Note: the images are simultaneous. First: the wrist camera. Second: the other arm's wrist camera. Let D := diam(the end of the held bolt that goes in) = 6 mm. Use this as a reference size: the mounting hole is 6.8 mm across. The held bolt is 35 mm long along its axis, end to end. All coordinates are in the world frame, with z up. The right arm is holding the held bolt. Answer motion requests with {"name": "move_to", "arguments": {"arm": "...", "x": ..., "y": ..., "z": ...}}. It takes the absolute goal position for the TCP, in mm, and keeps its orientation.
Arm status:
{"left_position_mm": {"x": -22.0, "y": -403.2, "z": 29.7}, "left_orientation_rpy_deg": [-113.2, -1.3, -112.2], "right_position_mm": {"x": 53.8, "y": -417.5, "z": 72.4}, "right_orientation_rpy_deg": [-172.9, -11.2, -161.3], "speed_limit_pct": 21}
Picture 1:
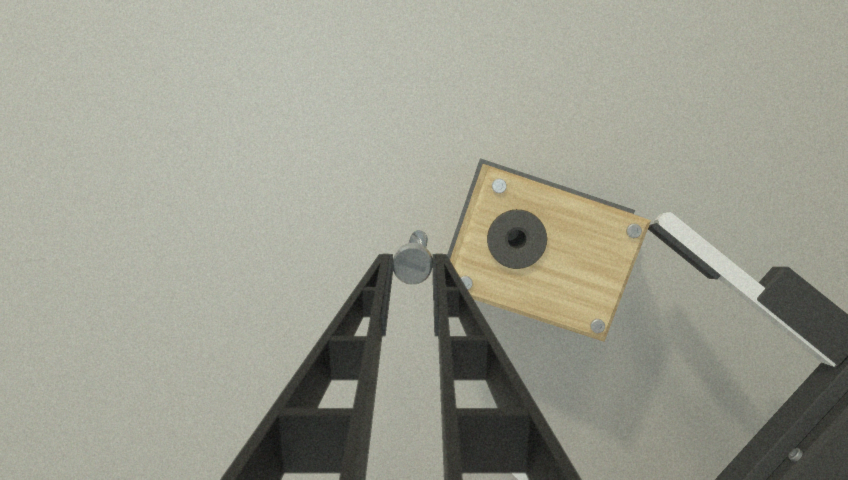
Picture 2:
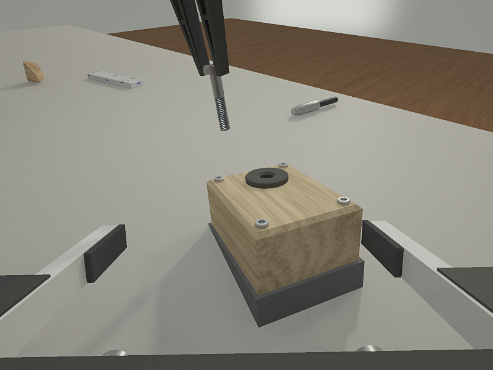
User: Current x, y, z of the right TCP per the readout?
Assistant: {"x": 53.8, "y": -417.5, "z": 72.4}
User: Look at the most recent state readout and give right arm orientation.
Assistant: [-172.9, -11.2, -161.3]
